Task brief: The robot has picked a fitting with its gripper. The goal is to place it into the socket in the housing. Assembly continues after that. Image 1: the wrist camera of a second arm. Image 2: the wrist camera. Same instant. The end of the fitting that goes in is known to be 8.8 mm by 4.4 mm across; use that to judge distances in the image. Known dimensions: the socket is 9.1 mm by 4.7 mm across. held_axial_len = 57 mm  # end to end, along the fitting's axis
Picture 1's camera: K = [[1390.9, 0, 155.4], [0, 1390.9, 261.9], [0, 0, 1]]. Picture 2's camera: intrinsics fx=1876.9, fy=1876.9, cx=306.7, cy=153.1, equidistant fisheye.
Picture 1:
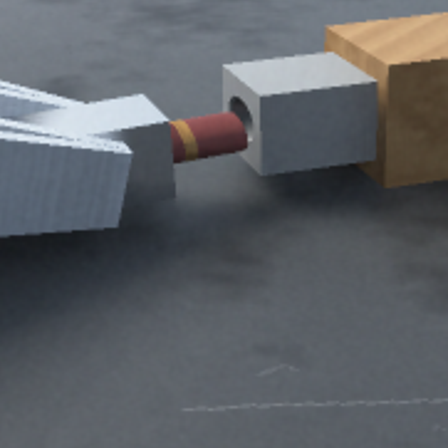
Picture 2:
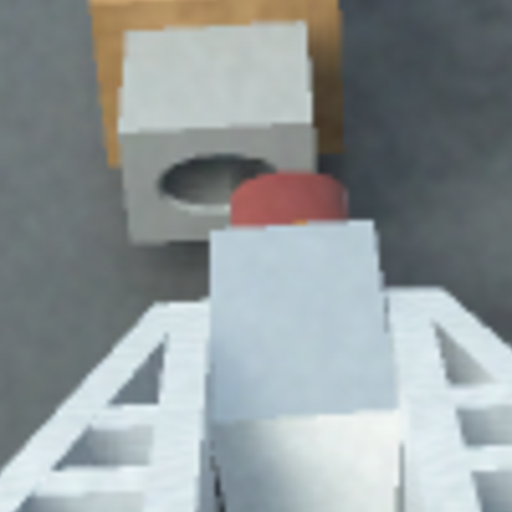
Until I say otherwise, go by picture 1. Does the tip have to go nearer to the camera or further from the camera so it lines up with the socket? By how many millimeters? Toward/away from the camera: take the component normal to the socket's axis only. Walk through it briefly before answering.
Picture 1: tip at x=236, y=131, socket at x=241, y=119
Picture 2: tip at x=288, y=194, socket at x=219, y=184
Let g be the gap along the axis, d the offset away from picture 1's camera, and s the offset downward in picture 1
s ≈ 1.4 mm
In picture 1 it looks 0.7 mm out along the axis: 0.95 g + 0.3 d = 0.7
In picture 2 it looks 5.1 mm across the axis (right is positive): -0.92 d + 0.39 s = 5.1
Solving: g = 2.3 mm, d = -4.9 mm
Answer: further, 4.9 mm
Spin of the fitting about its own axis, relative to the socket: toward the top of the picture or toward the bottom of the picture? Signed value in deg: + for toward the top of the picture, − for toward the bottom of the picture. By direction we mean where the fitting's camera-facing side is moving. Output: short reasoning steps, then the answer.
Across its tip, its midline runs from x=235, y=115 to x=237, y=146
Matched to the socket, that would run from x=235, y=115 to x=237, y=146
So it's rolled about 0°
Answer: 0
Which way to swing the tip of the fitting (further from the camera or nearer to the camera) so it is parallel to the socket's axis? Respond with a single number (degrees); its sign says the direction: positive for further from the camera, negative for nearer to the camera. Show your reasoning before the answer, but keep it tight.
If it were straight, the fitting would be seen about 73° from end-on
It's seen about 73° from end-on
Its tail end leans 73 - 73 = 0°
Answer: 0
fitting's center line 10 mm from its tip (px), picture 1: x=159, y=145
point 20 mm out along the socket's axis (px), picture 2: x=220, y=350
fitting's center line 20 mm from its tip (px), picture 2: x=301, y=374
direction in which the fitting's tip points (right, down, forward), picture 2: [-0.05, -0.59, 0.81]
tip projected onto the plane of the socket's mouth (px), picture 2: x=287, y=176
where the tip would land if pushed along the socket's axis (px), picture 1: x=254, y=128
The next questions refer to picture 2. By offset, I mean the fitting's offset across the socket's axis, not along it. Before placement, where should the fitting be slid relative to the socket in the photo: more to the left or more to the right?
It should be slid more to the left.
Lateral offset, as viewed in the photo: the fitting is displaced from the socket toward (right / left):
Right
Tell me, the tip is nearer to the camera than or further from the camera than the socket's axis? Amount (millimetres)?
nearer, 0.5 mm
